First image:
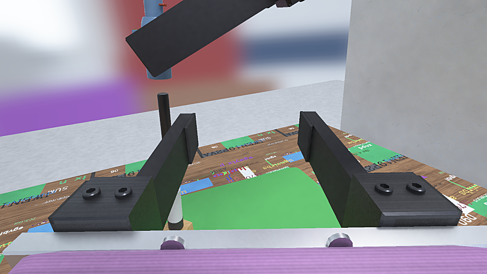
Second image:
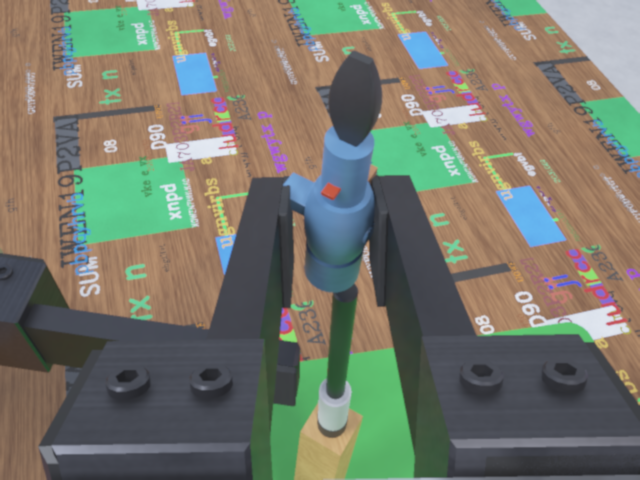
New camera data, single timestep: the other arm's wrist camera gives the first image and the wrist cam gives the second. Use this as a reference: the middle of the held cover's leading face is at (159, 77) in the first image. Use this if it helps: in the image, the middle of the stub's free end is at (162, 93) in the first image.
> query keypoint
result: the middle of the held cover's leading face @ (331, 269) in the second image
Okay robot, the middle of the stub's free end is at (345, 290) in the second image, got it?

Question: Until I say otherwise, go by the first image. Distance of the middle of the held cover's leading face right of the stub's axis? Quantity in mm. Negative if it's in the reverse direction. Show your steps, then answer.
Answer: Leading end at (159, 77), stub at (162, 93)
Gap along the axis ≈ 9.4 mm
Pushed straight on, it lands at (161, 95)
Its miss has a component of 1.1 px left
Scale that way ≈ 1.94 px/mm
Offset = 1.1 / 1.94 = 0.6 mm
=> -0.6
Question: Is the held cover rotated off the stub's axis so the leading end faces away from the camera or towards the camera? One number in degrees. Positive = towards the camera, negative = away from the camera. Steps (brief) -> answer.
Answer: If it were straight, the held cover would be seen about 78° from end-on
It's seen about 81° from end-on
Its rear end leans 81 - 78 = 3° away from the camera, so its leading end points towards the camera
=> 3
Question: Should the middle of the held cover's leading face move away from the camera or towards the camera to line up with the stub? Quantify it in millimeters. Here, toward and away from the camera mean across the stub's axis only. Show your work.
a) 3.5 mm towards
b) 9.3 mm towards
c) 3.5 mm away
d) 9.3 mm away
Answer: The first image: leading end at (159, 77), stub at (162, 93)
The second image: leading end at (331, 269), stub at (345, 290)
Let g be the gap along the axis, d the offset away from the first image's camera, and s the offset to the right in the first image
s ≈ -0.6 mm
In the first image it looks 8.2 mm out along the axis: 0.97 g + 0.26 d = 8.2
In the second image it looks -3.5 mm across the axis (right is positive): 0.96 d + 0.28 s = -3.5
Solving: g = 9.4 mm, d = -3.5 mm
=> c
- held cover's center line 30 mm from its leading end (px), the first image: (154, 13)
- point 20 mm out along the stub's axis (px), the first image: (158, 55)
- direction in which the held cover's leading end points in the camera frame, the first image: [-0.04, 0.92, 0.39]
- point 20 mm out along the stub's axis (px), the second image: (350, 242)
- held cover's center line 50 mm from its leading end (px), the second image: (354, 103)
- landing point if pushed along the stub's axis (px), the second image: (330, 290)
